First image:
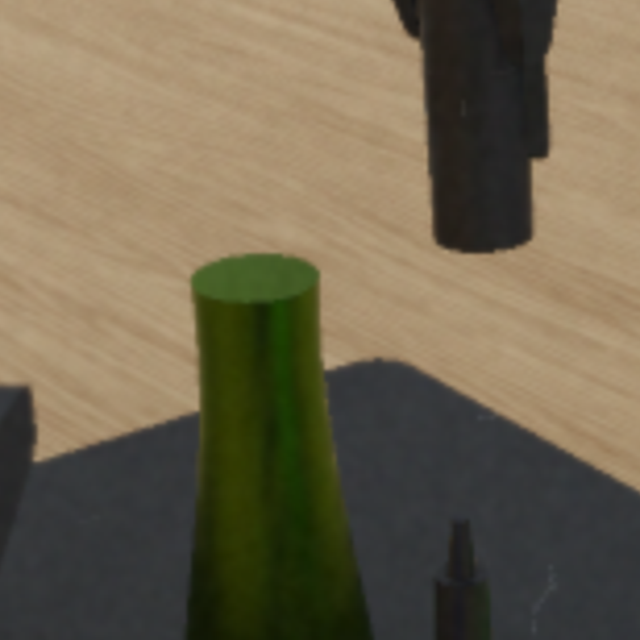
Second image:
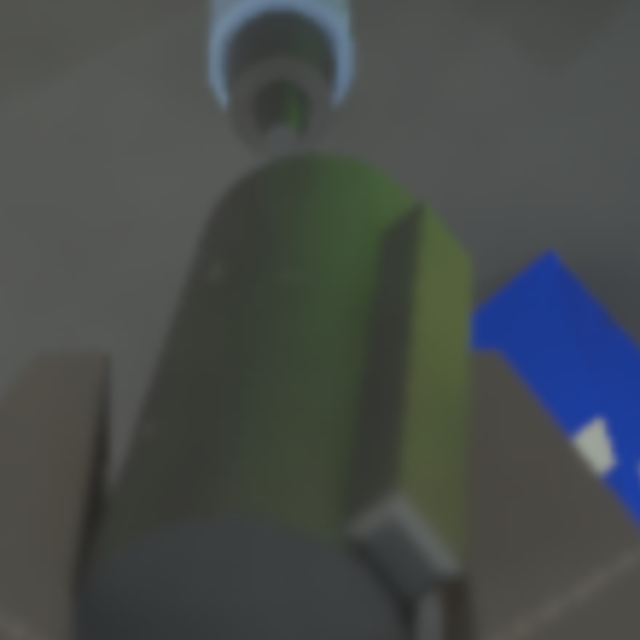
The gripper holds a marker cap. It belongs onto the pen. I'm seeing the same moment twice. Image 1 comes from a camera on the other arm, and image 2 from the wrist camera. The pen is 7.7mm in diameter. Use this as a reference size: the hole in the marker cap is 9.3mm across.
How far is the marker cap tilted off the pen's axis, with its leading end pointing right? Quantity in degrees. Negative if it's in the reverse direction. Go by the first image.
2

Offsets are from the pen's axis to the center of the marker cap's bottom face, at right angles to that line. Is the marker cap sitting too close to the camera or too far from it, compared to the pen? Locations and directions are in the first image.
Too far

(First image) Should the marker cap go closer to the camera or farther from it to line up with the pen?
Closer

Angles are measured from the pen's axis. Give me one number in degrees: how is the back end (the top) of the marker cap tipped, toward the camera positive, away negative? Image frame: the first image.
-4°

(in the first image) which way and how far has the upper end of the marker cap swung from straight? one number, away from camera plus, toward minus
+4°
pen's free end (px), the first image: [460, 517]
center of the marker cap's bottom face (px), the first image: [484, 238]
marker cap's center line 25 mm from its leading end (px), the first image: [472, 33]
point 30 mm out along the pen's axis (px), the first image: [455, 300]
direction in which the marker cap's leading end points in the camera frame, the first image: [0.04, 0.92, 0.38]
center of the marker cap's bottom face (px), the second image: [318, 269]
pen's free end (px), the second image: [282, 142]
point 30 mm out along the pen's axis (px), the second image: [285, 290]
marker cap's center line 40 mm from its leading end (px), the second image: [257, 568]
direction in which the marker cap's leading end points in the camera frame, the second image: [0.07, -0.33, 0.94]
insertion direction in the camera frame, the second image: [-0.01, -0.35, 0.94]
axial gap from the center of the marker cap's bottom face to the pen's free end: 37 mm
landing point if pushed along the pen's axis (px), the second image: [307, 87]
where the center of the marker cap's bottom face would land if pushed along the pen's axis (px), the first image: [488, 511]
